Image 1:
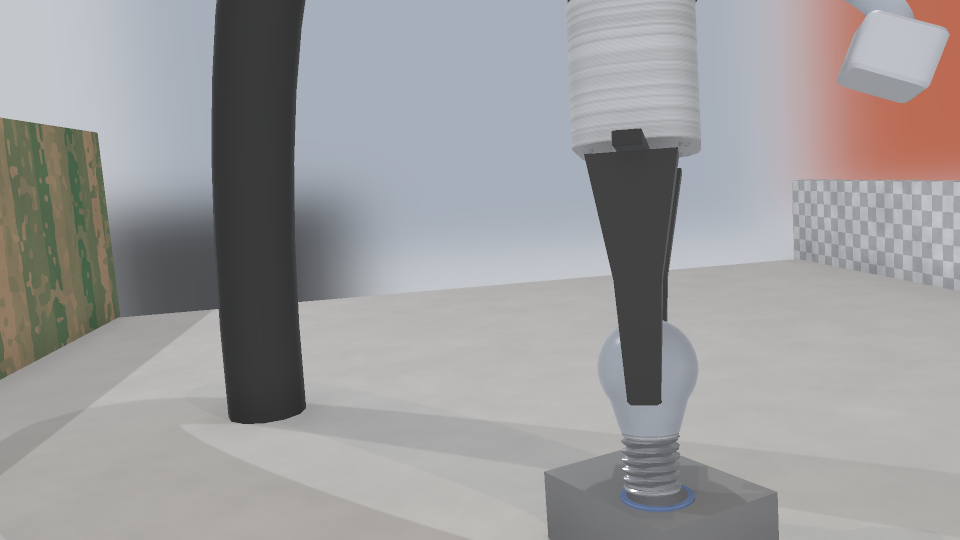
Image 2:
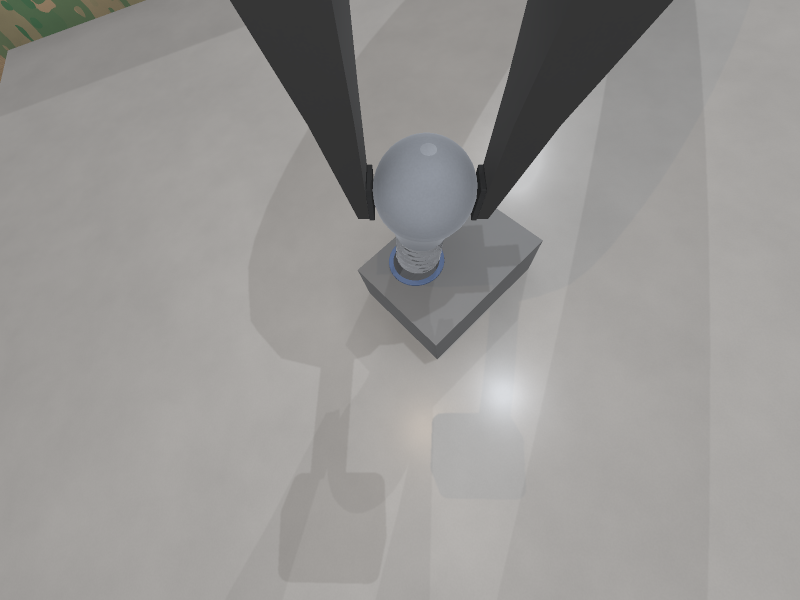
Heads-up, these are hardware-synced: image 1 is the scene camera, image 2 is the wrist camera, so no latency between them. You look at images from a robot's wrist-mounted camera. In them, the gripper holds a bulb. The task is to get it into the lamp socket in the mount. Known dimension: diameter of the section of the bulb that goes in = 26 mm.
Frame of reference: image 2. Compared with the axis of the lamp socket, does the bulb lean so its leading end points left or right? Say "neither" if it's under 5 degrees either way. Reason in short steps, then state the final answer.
Leading end at (417, 255)
50 mm back along its center line: (423, 197)
If it were straight, that would be at (409, 197)
The difference has a component of 14.1 px right
At about 2.29 px/mm, that's 14.1 / 2.29 = 6.2 mm
Its rear end leans asin(6.2 / 50) = 7° that way, so its leading end points left
Answer: left
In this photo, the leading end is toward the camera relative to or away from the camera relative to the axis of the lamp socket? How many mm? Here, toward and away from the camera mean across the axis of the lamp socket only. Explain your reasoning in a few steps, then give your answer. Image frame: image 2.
Image 2: leading end at (417, 255), lamp socket at (416, 259)
Image 1: leading end at (652, 489), lamp socket at (657, 493)
Let g be the gap along the axis, d the offset away from image 2's camera, and s the offset to the right in image 2
s ≈ 1.4 mm
In image 2 it looks 2.5 mm out along the axis: 0.49 g + 0.87 d - 0.01 s = 2.5
In image 1 it looks 2.0 mm out along the axis: 0.93 g - 0.02 d + 0.38 s = 2.0
Solving: g = 1.6 mm, d = 2.0 mm
Answer: away, 2.0 mm
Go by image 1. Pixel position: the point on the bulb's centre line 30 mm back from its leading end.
(649, 421)
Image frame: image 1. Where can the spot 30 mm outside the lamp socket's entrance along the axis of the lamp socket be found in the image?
(654, 428)
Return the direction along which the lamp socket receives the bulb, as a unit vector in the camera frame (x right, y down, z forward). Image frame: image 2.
[0.12, 0.38, 0.92]
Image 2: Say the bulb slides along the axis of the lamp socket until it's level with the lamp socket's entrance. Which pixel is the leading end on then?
(418, 256)
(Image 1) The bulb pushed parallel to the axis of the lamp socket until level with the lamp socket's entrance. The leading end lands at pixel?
(652, 492)
